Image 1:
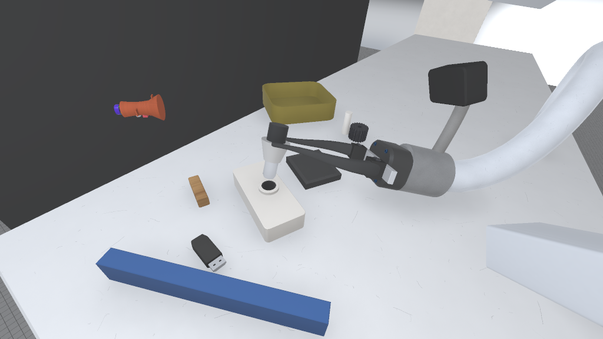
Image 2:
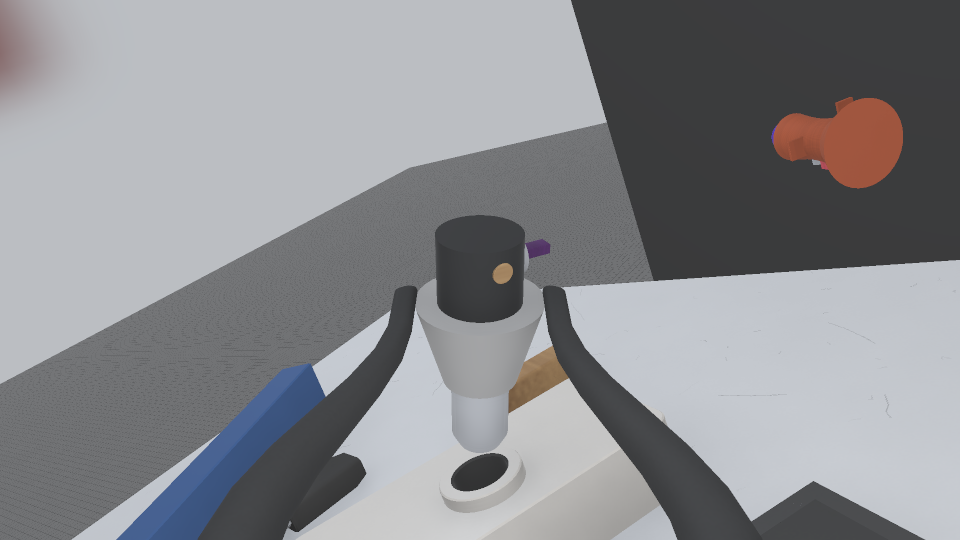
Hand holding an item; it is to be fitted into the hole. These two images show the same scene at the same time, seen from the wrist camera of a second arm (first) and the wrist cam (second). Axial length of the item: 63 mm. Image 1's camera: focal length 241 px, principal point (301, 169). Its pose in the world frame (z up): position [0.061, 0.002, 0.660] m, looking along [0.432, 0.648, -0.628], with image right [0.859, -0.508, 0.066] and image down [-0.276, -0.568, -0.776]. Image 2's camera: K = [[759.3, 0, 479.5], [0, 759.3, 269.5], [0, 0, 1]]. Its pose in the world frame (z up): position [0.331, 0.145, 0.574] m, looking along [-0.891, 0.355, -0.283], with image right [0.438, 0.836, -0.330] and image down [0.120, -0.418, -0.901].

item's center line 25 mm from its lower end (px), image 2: (479, 364)
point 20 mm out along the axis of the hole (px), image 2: (455, 411)
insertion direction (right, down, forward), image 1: [-0.07, 0.78, 0.63]
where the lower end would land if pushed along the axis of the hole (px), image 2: (491, 467)
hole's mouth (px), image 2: (479, 471)
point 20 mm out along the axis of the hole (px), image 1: (268, 172)
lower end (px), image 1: (268, 177)
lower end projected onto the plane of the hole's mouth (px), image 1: (268, 183)
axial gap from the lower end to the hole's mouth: 9.9 mm
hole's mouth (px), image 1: (268, 185)
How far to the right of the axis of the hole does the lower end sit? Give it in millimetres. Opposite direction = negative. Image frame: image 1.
0.2
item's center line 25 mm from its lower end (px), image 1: (272, 157)
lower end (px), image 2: (479, 438)
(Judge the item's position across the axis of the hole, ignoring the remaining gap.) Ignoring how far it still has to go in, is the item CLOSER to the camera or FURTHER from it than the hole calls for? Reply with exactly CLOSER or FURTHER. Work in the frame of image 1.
FURTHER
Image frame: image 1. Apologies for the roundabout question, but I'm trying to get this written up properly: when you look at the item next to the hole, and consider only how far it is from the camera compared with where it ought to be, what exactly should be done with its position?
Move it closer to the camera
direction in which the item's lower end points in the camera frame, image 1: [-0.23, 0.92, 0.32]
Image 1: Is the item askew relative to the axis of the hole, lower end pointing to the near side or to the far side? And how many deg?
near side, 19 degrees
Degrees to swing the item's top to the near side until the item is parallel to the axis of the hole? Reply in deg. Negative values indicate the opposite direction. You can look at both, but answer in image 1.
19
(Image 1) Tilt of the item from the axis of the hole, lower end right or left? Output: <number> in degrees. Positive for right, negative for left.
-12
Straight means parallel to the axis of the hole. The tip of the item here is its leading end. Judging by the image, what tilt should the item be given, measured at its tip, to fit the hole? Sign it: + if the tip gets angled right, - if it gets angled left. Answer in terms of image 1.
12°
